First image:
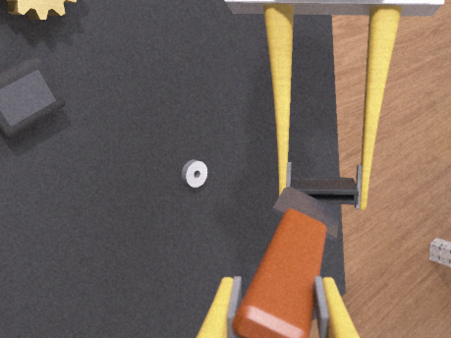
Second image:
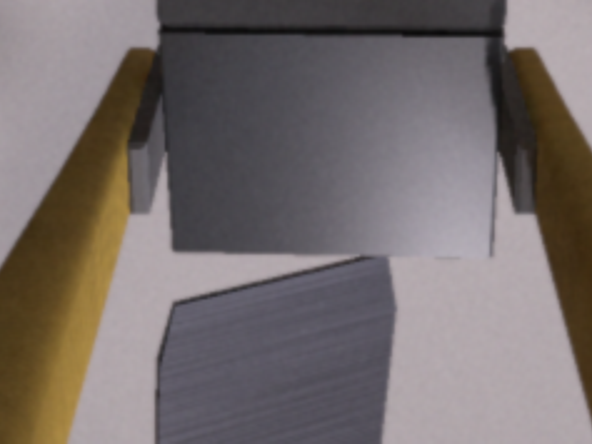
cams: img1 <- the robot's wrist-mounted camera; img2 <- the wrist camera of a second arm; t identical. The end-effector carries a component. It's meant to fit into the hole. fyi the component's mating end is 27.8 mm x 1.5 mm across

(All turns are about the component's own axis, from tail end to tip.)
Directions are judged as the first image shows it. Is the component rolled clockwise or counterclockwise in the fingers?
clockwise
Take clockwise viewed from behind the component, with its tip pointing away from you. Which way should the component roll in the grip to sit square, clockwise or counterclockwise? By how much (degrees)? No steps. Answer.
24° counterclockwise
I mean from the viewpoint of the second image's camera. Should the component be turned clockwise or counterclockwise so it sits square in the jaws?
clockwise
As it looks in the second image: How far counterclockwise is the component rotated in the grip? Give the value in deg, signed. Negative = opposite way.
+24
